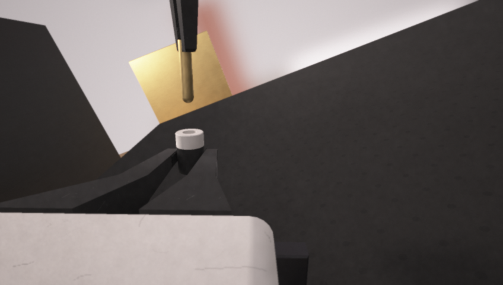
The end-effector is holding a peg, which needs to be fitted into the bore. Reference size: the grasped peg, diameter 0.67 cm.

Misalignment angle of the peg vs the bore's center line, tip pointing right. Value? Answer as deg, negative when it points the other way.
0
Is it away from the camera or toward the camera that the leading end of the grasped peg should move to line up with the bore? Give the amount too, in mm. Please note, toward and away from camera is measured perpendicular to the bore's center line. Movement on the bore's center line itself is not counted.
Hard to tell from this view: somewhere between 3.0 mm toward and 7.0 mm away. A closer look or another angle would help.
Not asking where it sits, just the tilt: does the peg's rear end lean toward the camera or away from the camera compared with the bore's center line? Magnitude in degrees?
0°
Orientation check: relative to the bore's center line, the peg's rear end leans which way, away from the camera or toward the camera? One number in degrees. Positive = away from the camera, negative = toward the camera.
0
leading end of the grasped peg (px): (188, 102)
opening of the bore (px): (189, 132)
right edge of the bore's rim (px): (196, 131)
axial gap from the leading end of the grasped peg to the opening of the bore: 17.0 mm
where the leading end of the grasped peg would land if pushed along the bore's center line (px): (190, 132)
